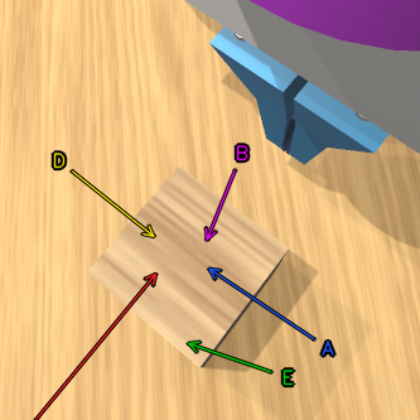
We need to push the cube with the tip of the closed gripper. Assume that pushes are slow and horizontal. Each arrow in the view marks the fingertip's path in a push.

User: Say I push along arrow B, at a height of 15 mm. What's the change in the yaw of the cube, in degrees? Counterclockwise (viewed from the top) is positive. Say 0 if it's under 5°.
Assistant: 0

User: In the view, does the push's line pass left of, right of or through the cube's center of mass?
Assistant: Through it

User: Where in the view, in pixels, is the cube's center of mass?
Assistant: (191, 272)

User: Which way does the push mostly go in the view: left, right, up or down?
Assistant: down

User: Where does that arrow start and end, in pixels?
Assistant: From (235, 170) to (207, 239)
